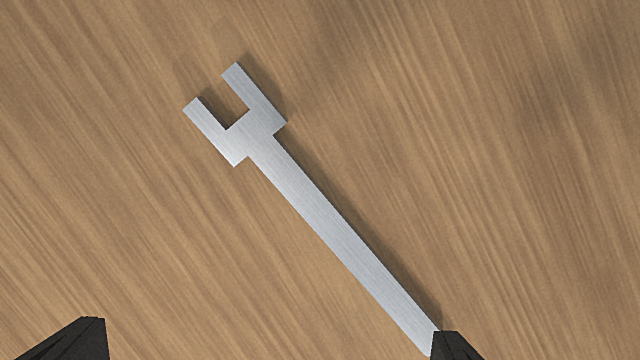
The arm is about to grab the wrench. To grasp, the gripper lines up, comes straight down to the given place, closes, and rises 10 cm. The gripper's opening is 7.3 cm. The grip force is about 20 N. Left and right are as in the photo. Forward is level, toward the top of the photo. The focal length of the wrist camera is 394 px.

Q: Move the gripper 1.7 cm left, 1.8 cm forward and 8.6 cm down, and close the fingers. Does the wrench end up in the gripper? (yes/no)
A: yes

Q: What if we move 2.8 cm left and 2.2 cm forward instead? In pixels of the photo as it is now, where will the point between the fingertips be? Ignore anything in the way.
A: (132, 269)
